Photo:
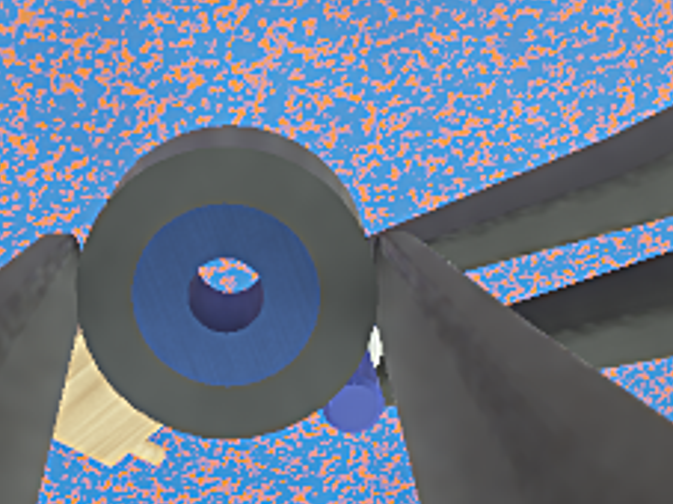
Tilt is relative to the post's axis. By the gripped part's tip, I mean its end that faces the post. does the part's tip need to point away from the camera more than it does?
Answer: no
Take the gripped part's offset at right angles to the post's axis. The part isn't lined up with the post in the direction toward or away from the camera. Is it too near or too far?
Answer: Too near
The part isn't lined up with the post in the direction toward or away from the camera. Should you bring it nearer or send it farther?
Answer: Farther
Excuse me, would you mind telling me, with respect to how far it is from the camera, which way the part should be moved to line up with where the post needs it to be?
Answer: Farther from the camera
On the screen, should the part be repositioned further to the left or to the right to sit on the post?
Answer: It should be repositioned further to the right.
